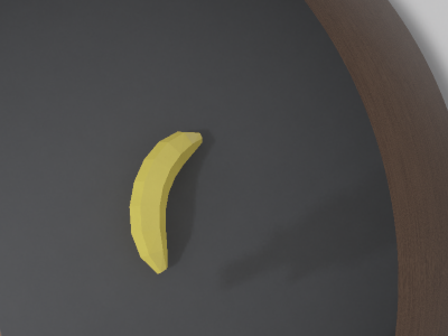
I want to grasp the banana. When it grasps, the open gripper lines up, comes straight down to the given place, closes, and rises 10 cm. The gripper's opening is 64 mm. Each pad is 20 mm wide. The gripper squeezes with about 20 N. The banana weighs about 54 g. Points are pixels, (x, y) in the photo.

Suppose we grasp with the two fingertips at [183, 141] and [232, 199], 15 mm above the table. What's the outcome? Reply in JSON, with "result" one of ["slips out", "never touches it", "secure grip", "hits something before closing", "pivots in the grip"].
{"result": "hits something before closing"}
